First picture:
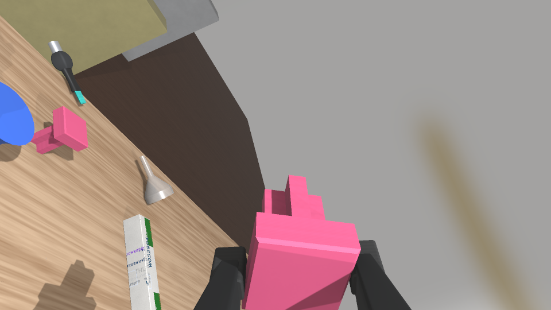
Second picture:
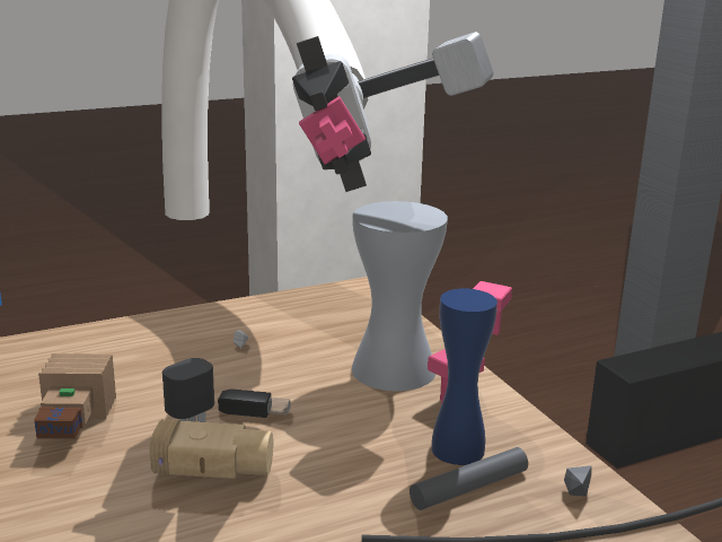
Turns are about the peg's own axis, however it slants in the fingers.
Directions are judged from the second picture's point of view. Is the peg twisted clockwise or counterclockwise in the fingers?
counterclockwise
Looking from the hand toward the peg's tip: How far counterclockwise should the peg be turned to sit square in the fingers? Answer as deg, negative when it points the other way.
+14
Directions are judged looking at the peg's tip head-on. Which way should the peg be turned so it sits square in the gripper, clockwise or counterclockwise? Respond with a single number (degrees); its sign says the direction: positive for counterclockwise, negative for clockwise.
-14
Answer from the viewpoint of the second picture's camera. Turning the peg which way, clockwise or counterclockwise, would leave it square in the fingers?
clockwise
